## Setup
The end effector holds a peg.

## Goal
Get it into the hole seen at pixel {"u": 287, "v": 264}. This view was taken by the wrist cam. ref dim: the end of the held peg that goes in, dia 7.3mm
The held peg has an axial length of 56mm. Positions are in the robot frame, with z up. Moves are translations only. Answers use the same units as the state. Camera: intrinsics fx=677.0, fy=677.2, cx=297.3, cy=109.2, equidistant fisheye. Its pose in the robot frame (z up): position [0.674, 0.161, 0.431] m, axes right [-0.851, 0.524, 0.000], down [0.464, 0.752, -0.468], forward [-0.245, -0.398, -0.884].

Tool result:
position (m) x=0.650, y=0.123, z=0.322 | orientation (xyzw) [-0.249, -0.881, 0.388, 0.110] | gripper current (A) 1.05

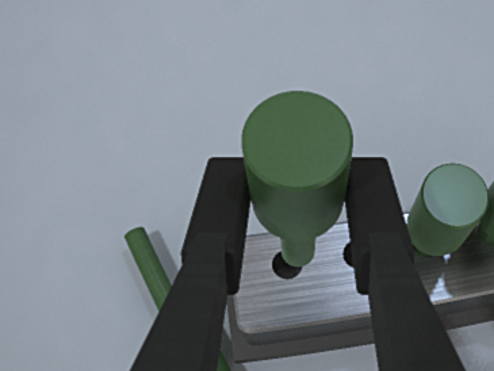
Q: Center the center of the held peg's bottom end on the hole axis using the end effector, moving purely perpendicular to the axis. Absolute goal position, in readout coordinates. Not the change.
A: x=0.649, y=0.116, z=0.322
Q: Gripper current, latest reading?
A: 1.05 A
